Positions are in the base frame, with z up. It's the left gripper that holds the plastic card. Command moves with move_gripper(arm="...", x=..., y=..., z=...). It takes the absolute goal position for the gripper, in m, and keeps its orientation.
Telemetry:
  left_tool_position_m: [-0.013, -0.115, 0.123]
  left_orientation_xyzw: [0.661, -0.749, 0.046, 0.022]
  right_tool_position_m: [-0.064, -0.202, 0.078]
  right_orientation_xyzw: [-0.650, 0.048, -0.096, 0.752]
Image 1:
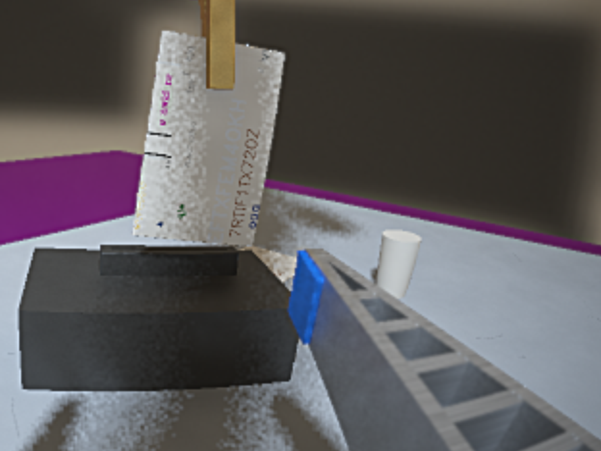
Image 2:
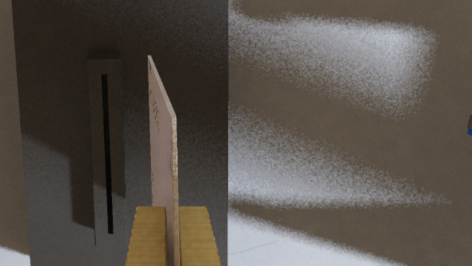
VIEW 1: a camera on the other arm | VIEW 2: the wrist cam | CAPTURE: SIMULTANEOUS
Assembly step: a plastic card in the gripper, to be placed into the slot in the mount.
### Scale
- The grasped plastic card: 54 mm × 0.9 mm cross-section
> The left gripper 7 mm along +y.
move_gripper(arm="left", x=-0.013, y=-0.108, z=0.123)
